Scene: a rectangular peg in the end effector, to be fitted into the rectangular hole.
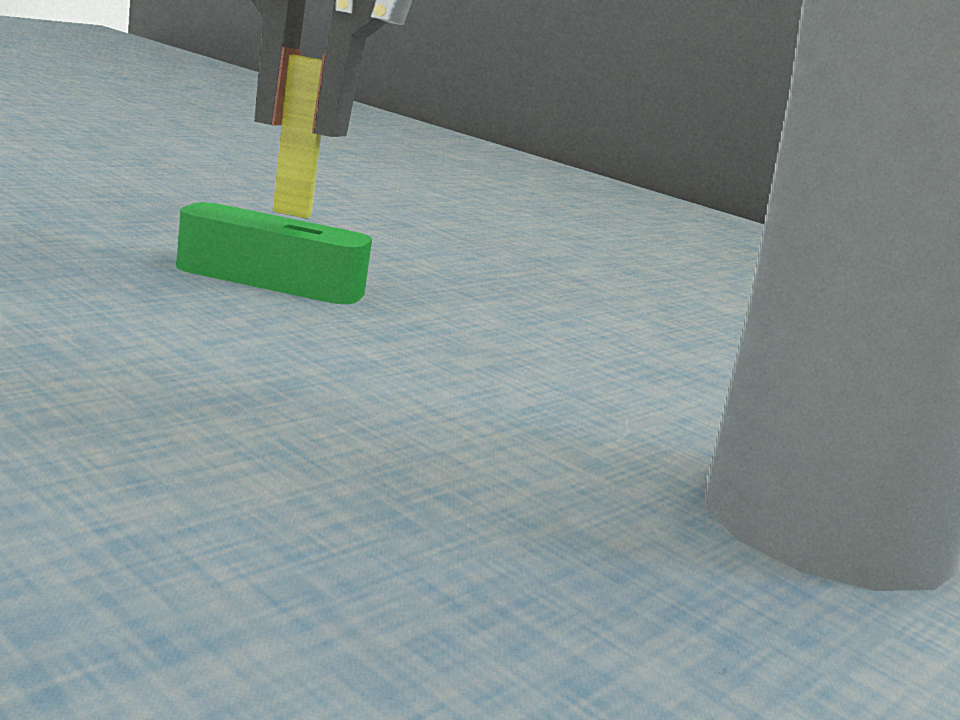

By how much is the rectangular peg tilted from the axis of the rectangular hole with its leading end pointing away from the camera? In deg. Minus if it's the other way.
0
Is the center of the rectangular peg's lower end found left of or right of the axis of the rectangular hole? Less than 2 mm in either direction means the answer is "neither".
Left
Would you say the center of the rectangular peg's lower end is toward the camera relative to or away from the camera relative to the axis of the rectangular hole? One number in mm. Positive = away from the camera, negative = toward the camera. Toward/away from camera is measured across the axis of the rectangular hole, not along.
-1.4
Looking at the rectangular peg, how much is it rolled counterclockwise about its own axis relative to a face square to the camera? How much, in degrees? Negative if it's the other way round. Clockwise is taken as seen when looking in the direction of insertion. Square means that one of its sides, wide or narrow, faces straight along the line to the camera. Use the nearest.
-18
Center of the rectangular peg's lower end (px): (291, 214)
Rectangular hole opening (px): (303, 229)
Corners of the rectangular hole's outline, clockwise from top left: (282, 227), (287, 224), (324, 231), (319, 234)
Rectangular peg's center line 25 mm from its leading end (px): (298, 156)
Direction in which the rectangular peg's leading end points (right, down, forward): [-0.16, 0.93, 0.32]
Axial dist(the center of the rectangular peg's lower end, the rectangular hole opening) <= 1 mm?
No
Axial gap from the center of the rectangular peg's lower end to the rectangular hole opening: 6.2 mm
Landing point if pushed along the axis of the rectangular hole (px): (290, 228)
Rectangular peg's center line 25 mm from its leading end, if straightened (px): (298, 156)
